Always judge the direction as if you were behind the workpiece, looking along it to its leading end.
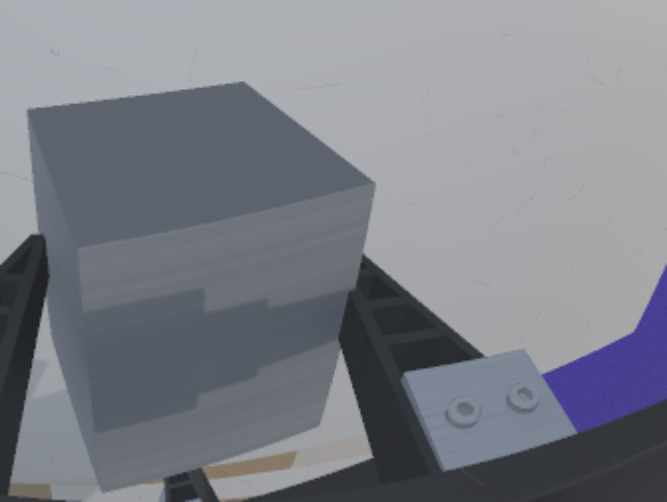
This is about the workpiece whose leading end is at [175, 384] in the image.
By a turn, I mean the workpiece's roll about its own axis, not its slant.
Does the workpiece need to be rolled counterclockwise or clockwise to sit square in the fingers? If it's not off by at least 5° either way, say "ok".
clockwise
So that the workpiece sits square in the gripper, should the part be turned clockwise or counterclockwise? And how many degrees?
clockwise, 18.7°
